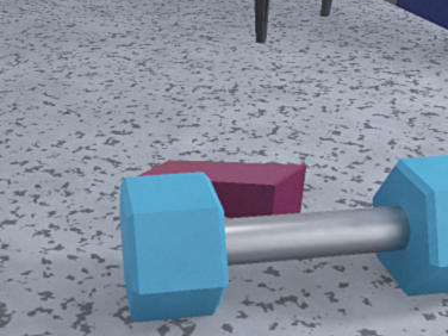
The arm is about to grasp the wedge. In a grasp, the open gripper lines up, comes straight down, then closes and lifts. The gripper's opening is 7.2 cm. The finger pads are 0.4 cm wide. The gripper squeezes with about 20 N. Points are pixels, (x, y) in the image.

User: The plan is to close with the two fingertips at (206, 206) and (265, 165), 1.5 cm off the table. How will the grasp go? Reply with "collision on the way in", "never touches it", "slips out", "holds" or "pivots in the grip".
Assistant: holds
